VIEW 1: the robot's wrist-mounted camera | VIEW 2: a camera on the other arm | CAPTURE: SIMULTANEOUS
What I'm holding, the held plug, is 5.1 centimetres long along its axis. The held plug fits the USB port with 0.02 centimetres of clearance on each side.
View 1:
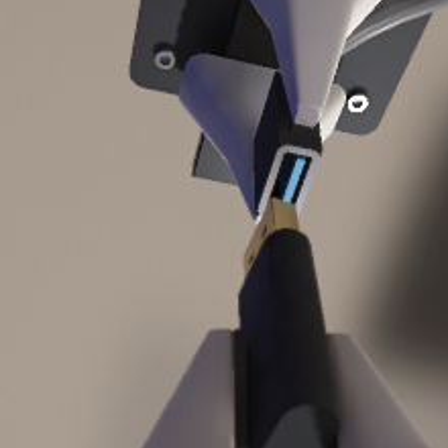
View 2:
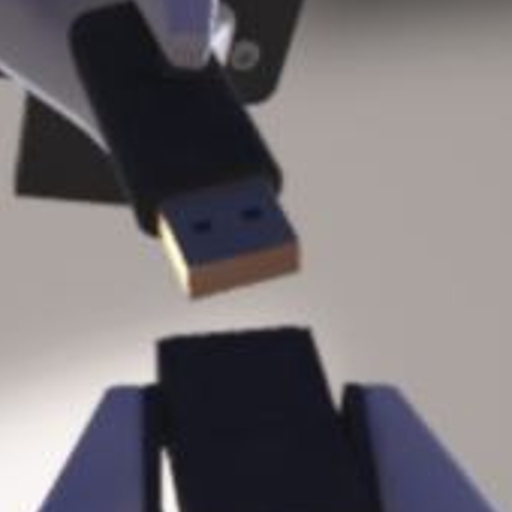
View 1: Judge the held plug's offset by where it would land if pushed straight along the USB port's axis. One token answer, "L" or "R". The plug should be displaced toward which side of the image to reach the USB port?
R
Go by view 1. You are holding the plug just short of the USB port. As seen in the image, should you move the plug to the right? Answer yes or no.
Yes
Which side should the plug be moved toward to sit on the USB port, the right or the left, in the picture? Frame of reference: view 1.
right
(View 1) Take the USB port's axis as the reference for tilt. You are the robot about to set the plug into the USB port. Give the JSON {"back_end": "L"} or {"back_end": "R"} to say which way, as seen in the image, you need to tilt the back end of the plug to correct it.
{"back_end": "L"}
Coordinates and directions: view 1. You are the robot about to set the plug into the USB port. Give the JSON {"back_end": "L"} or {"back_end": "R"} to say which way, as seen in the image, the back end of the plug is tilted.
{"back_end": "R"}
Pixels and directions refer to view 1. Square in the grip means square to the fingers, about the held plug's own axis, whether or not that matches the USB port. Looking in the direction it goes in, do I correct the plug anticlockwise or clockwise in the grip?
anticlockwise
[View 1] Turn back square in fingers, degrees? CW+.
-19°
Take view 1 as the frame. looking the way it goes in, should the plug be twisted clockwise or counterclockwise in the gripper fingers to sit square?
counterclockwise
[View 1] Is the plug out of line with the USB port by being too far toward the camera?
No
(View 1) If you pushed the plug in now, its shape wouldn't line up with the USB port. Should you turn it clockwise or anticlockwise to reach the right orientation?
Turn it anticlockwise.
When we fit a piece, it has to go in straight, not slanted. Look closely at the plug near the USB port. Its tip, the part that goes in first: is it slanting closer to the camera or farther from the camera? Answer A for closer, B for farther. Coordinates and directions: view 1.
B
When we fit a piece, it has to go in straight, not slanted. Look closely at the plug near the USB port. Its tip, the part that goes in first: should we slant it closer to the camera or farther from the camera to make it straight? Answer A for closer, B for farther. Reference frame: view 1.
A
